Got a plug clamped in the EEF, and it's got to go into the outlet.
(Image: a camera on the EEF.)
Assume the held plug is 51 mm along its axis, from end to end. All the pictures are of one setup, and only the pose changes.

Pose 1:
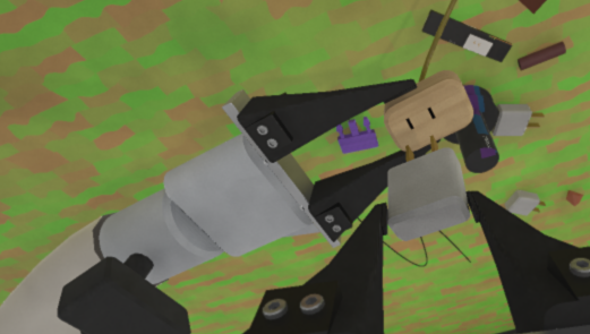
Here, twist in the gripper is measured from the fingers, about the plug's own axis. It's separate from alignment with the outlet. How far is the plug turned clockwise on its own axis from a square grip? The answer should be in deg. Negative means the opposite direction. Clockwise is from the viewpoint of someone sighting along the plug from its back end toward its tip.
-19
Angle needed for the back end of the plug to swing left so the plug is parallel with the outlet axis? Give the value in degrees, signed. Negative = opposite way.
-2
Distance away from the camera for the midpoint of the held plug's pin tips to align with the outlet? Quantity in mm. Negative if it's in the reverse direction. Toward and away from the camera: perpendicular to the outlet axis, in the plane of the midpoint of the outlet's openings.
-3.0
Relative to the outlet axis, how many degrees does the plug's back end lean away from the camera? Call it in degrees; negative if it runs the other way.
+11

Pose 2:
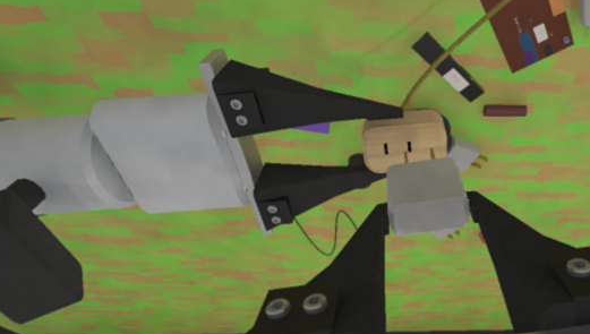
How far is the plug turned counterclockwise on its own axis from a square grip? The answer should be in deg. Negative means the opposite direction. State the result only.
0
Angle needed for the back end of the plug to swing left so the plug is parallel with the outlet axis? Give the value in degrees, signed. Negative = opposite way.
+1
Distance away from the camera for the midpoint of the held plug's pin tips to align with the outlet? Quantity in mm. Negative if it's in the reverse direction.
+6.3
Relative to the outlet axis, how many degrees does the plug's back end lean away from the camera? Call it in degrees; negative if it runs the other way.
-1

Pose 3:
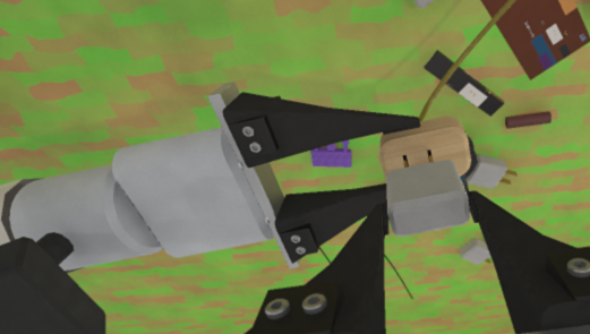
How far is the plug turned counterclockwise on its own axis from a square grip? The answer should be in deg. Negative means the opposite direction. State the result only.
+3
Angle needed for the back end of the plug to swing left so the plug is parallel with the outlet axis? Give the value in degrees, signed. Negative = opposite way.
+1
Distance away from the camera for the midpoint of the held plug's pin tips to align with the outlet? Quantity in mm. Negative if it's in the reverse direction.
0.0
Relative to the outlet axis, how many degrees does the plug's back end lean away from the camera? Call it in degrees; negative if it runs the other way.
-2

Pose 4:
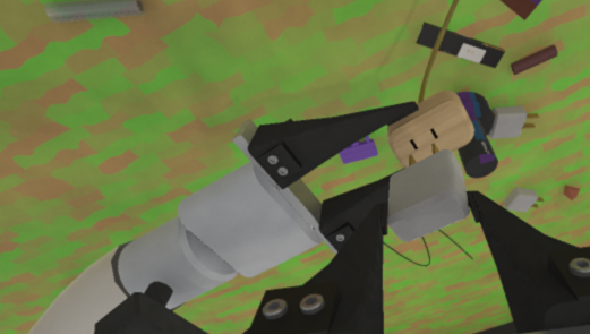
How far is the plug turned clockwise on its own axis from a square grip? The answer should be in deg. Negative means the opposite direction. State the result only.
-23
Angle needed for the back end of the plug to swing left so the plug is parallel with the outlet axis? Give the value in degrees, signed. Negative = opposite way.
-5
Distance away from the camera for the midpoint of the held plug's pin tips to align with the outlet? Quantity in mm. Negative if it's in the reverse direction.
+4.8
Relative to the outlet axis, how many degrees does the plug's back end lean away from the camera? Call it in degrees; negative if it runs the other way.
+1

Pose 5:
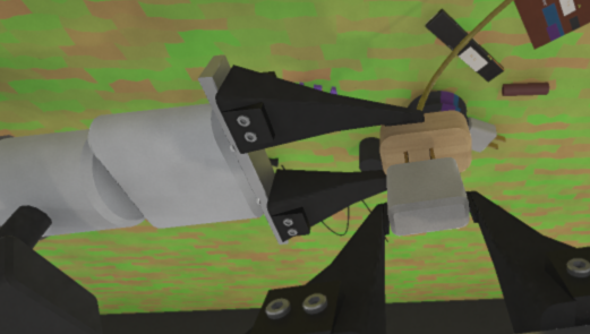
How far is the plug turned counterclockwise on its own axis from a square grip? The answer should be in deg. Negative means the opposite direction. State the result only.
0
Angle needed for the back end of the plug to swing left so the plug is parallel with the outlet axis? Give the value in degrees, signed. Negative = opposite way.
+1
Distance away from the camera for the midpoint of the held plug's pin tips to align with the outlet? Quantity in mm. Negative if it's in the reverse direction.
+2.2
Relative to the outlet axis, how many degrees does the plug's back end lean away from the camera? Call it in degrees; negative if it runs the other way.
-6

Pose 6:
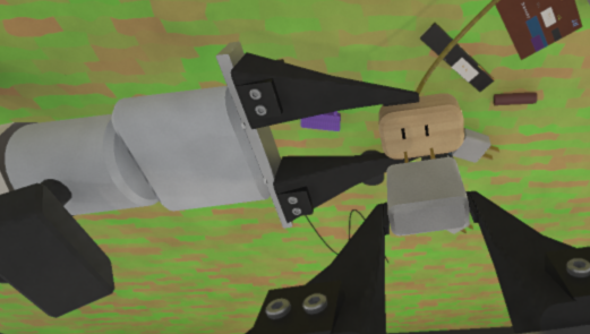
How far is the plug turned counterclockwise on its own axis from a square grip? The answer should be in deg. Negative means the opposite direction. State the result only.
0
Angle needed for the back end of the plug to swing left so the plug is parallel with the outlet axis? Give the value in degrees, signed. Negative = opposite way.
0
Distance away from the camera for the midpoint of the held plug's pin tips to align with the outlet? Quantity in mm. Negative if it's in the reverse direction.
0.0
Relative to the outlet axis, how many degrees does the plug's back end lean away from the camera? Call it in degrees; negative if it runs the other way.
0

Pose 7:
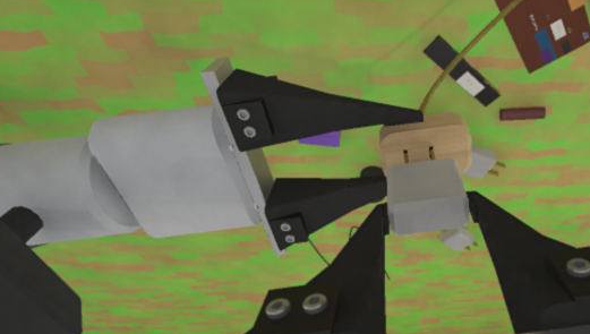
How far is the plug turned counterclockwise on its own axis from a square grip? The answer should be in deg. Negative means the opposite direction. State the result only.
0
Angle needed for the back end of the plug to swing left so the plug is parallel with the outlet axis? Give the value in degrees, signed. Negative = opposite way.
0
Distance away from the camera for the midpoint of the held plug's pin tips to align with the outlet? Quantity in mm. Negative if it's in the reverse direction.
-0.1
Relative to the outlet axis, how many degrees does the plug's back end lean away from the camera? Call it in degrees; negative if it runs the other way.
0
